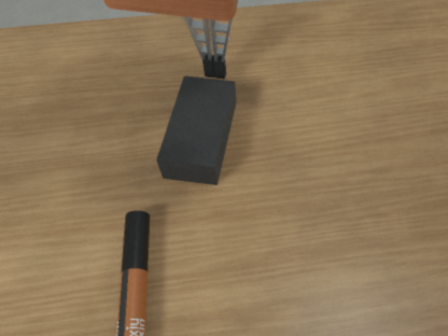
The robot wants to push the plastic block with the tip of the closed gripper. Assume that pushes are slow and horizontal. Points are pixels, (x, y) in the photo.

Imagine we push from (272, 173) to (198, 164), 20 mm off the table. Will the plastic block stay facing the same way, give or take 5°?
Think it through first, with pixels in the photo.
In the photo, it goes mostly left.
The center of mass is at (200, 128). Projected to the push's height, it's at (198, 122).
The push's line passes below the center of mass.
Pushing left, below the center of mass, turns it clockwise.
Answer: No.
